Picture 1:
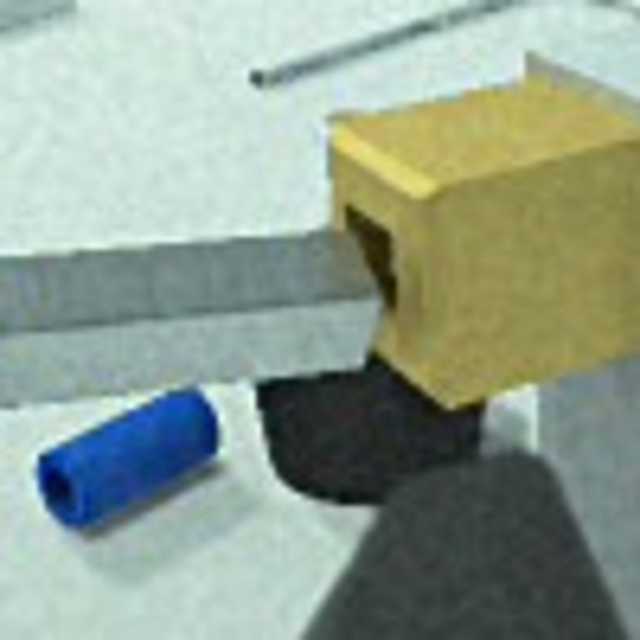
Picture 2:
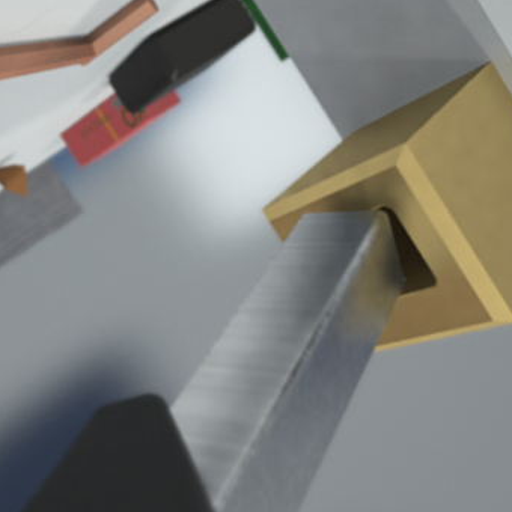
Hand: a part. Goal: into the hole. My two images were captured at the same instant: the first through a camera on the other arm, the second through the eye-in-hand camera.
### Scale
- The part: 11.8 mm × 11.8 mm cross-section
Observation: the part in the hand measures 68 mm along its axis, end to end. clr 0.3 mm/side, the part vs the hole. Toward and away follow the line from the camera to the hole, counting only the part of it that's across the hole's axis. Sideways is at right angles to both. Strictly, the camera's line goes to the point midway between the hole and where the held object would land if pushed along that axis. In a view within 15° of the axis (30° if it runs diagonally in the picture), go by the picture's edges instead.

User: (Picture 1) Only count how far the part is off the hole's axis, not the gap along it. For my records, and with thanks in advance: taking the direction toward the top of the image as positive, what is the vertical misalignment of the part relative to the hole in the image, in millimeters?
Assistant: -2.9 mm
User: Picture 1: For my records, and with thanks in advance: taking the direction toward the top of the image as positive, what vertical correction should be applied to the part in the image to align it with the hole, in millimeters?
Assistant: +2.9 mm
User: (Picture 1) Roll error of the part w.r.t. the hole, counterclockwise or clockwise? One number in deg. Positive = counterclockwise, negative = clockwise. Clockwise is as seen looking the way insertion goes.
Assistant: -22
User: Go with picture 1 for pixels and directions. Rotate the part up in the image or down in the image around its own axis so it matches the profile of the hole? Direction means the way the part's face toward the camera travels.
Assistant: up
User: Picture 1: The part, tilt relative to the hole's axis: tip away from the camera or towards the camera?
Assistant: towards
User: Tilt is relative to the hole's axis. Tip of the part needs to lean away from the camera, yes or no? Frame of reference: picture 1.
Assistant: Yes
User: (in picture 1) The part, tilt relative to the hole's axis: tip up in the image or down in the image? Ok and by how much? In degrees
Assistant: down, 9°
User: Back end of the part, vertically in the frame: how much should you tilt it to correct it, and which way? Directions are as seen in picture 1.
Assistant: 9°, down
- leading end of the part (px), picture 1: (355, 297)
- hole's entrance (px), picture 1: (370, 267)
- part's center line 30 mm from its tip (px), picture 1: (92, 323)
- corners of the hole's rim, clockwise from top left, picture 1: (343, 201), (392, 235), (397, 336), (349, 298)
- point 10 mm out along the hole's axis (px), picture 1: (290, 289)
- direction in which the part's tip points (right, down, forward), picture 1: [0.90, -0.02, 0.43]
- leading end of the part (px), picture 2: (352, 250)
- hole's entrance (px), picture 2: (376, 257)
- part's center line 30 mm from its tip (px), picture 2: (259, 413)
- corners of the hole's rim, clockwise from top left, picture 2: (317, 232), (388, 204), (439, 285), (365, 306)
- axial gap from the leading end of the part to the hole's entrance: 2.3 mm
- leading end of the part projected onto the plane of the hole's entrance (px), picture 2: (360, 241)
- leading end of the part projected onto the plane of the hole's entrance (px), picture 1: (374, 292)
